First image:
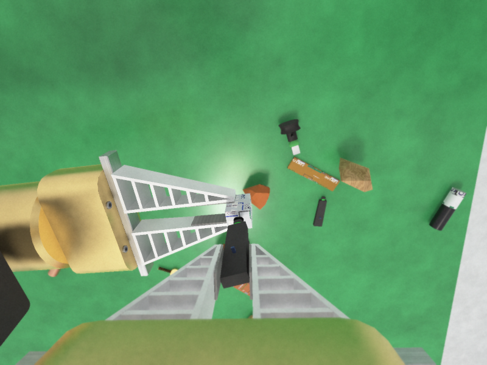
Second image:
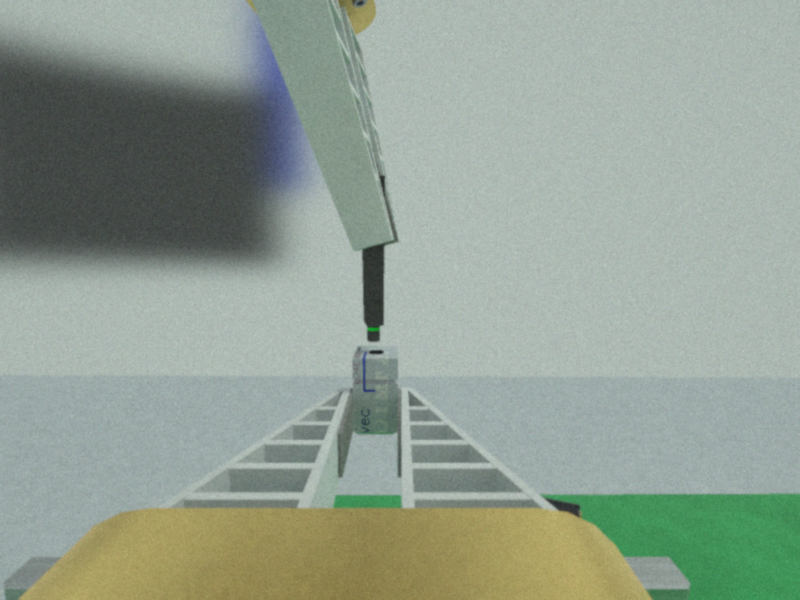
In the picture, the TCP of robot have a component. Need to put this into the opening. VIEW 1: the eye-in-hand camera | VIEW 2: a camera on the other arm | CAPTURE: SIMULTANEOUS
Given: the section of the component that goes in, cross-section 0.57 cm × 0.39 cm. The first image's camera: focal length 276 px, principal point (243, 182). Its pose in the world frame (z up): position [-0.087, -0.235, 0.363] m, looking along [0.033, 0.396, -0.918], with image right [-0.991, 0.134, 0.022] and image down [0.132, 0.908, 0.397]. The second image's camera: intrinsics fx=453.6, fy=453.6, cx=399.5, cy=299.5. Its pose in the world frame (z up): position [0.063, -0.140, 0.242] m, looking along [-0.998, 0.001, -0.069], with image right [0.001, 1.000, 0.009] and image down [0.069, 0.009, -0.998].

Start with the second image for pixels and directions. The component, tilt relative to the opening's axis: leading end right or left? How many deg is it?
0°
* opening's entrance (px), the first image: (238, 220)
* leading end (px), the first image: (238, 222)
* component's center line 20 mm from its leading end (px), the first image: (237, 241)
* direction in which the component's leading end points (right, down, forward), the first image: [0.01, -0.39, 0.92]
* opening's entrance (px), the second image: (376, 352)
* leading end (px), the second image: (373, 340)
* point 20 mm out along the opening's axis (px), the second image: (375, 287)
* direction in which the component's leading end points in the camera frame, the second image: [0.00, 0.99, 0.10]
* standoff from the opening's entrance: 3.7 mm
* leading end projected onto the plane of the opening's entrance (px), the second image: (373, 352)
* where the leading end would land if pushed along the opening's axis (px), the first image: (238, 218)
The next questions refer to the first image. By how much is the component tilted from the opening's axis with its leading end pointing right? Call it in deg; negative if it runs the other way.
-1
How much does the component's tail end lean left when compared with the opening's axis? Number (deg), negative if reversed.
-1
